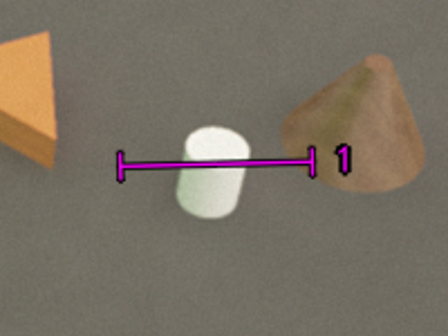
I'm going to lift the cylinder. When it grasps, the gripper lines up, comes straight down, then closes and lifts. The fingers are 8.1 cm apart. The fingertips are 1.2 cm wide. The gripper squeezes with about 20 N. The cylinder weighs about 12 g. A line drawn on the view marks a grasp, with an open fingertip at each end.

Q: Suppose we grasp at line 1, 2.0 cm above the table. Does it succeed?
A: Yes.
